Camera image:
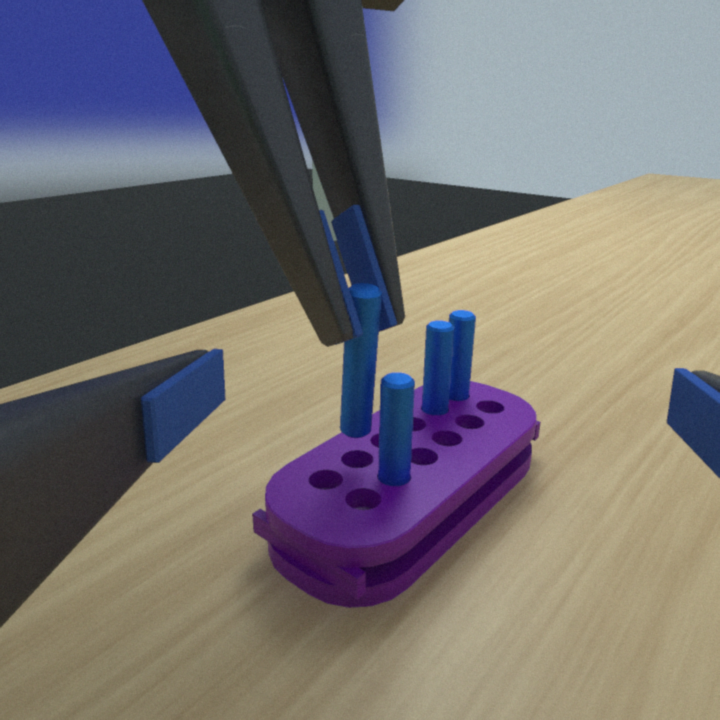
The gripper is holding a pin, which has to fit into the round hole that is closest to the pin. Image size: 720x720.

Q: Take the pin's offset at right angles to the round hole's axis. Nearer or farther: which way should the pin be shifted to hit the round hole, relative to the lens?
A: Farther

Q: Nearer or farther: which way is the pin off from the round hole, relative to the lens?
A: Nearer

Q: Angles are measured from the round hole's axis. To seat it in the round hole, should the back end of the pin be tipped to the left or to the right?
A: left

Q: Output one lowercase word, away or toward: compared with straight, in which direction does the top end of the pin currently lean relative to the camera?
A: toward
